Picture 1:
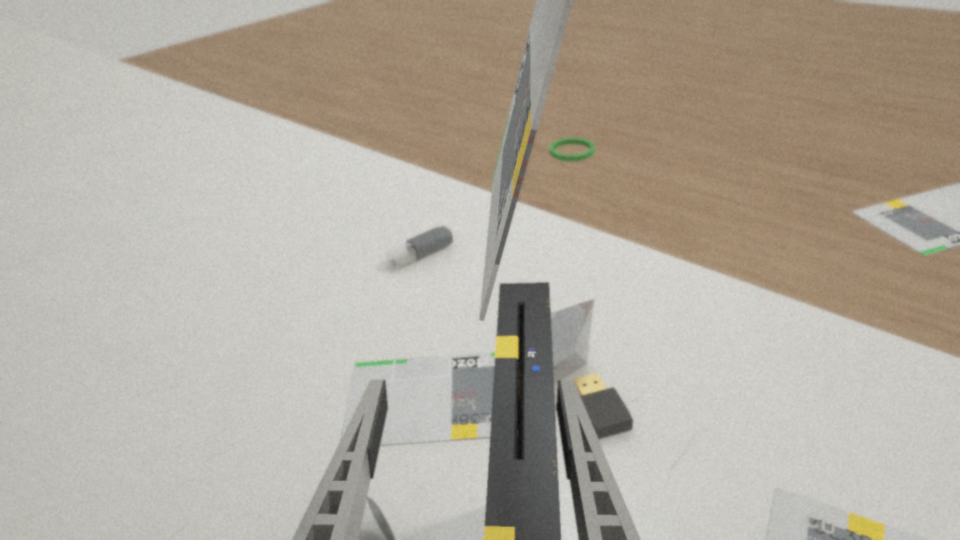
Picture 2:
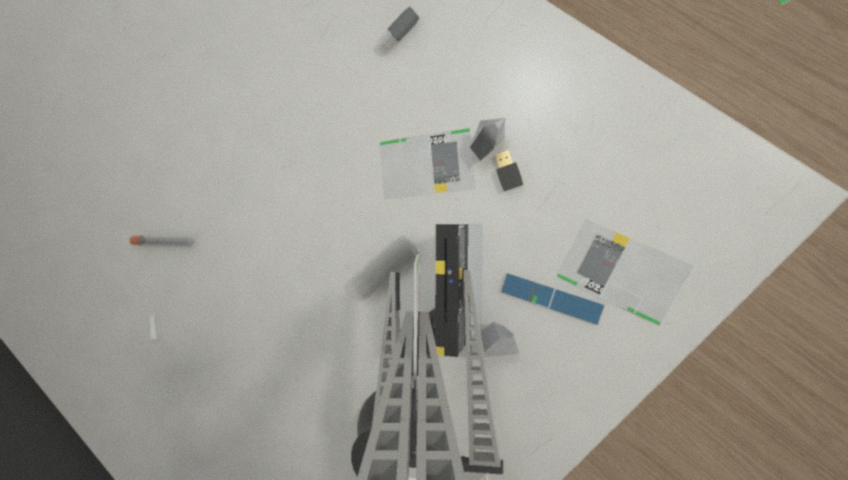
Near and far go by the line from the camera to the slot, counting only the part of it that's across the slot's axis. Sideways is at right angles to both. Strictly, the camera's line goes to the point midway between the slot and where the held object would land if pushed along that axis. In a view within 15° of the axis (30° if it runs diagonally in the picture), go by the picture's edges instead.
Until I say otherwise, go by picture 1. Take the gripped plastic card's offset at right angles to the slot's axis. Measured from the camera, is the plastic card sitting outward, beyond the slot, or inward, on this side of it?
Inward
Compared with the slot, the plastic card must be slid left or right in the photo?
Right
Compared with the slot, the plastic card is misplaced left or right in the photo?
Left
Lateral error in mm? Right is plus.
-5 mm
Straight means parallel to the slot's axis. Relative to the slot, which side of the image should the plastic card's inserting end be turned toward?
Right
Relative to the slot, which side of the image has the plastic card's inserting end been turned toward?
Left
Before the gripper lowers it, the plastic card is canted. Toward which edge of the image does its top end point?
Right
